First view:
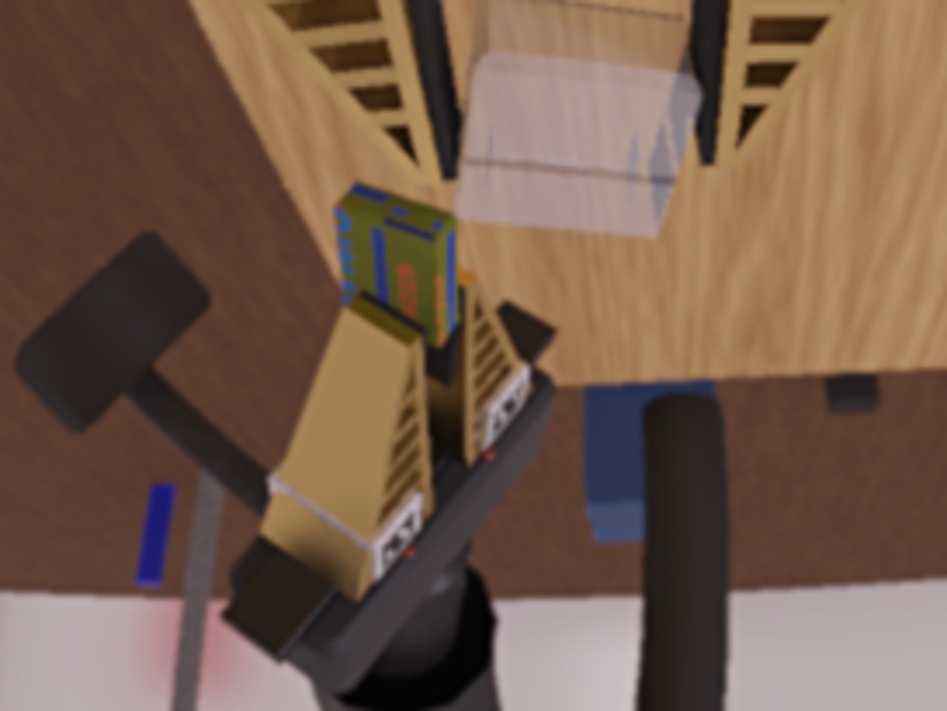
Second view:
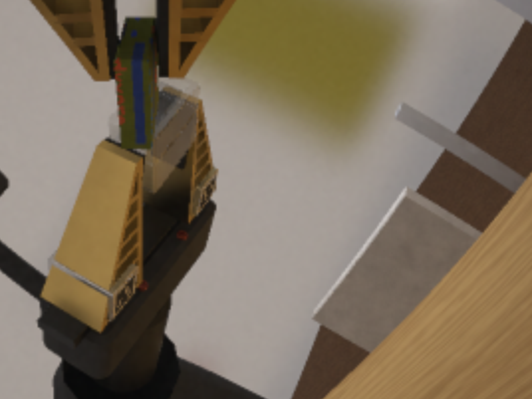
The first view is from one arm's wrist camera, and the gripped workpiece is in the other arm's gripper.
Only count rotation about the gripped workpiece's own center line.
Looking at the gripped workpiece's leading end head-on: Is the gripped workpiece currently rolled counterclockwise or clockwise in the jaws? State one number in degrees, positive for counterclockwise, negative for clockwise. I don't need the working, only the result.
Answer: 7
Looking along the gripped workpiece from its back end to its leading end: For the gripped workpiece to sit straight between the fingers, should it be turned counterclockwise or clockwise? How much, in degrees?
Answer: 7° counterclockwise
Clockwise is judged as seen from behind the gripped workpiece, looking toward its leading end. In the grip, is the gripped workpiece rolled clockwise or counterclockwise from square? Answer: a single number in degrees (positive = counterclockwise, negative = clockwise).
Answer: -7
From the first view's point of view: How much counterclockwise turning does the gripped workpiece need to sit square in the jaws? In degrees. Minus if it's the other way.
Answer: -7
